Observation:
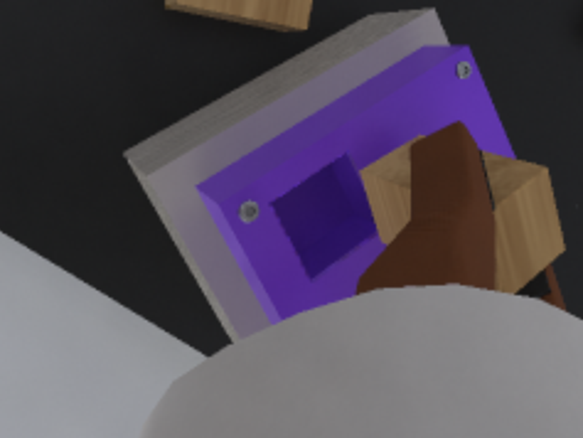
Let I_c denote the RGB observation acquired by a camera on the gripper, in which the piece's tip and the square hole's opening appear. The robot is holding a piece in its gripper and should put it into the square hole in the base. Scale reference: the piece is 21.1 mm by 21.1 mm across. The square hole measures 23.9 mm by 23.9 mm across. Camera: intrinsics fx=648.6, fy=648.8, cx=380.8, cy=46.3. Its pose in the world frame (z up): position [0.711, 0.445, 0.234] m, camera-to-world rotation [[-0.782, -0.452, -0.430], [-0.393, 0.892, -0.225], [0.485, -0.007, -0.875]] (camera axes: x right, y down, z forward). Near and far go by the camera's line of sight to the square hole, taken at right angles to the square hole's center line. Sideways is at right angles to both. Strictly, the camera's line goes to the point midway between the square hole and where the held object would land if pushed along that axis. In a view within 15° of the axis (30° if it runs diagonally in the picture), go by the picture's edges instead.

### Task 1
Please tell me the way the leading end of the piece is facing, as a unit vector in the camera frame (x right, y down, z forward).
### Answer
[-0.60, -0.06, 0.80]
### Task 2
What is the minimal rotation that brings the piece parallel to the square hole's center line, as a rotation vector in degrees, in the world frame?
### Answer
[0, 9, 0]
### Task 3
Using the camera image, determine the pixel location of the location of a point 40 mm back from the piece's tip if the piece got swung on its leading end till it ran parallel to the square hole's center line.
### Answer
(495, 220)
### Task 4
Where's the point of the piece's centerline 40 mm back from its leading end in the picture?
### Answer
(513, 229)
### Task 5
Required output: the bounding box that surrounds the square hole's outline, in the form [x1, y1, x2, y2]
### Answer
[271, 153, 383, 280]
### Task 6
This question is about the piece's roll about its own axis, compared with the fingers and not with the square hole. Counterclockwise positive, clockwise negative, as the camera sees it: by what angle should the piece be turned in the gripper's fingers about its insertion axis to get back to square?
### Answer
18.6°
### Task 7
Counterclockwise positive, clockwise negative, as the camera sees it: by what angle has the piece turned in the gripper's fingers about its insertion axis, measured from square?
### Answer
-18.6°
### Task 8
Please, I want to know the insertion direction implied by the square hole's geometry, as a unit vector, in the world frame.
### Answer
[0.00, 0.00, -1.00]
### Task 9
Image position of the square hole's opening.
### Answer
(330, 215)
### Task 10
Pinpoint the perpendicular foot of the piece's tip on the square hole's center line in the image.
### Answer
(340, 221)
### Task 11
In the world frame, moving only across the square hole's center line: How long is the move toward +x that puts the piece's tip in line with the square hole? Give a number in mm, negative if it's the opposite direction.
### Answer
12
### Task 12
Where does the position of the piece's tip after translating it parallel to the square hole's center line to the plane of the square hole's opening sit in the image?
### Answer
(387, 182)
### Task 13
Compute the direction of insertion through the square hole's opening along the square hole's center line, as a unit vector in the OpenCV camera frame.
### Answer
[-0.48, 0.01, 0.87]
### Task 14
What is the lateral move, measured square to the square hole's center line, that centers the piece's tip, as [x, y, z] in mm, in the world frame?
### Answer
[12.4, 14.1, 0.0]
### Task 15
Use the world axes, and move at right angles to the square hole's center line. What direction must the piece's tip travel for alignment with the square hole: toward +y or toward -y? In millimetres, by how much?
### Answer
+y, 14 mm
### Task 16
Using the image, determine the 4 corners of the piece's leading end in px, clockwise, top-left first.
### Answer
(360, 171), (417, 136), (435, 201), (380, 238)
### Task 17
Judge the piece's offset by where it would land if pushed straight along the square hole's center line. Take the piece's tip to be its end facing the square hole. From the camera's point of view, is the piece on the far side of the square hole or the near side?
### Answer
The far side
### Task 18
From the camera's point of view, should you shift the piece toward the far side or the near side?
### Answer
The near side
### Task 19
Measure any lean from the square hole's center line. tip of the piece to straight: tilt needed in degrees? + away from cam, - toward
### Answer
+8.5°
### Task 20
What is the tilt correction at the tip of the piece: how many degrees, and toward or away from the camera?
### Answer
8.5° away from the camera
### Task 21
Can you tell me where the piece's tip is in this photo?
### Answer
(399, 186)
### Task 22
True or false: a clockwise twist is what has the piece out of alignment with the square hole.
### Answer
True
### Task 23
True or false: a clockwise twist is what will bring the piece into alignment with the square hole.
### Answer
False
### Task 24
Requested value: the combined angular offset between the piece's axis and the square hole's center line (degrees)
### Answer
8.5°
